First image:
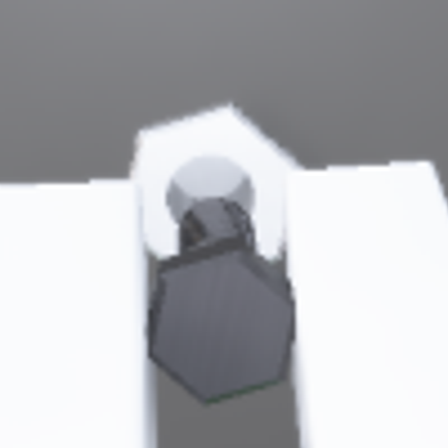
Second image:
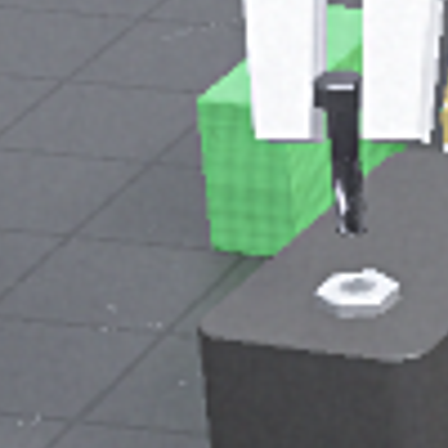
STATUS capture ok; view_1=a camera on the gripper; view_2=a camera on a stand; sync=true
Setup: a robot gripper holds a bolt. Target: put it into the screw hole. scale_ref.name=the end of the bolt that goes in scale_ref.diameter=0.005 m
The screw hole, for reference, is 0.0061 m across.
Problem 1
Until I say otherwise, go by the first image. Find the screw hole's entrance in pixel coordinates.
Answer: (210, 197)
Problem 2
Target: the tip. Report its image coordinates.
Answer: (215, 232)
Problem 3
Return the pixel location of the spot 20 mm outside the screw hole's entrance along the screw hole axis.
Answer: (215, 259)
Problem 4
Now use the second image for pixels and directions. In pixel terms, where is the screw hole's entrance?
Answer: (356, 286)
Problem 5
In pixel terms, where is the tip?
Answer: (351, 229)
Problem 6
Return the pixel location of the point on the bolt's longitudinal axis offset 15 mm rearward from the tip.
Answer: (344, 142)
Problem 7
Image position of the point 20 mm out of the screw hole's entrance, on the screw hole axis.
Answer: (346, 170)
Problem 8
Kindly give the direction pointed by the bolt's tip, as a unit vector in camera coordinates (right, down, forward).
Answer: [0.00, 0.91, 0.42]
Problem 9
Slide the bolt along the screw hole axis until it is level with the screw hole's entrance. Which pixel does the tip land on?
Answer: (356, 285)
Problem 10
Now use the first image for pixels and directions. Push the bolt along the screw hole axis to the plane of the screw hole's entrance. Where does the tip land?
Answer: (213, 204)
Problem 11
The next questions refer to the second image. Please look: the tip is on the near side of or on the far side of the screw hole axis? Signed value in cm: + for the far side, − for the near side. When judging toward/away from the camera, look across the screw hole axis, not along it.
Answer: 0.05
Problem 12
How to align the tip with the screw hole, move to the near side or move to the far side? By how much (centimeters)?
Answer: 0.05 cm to the near side
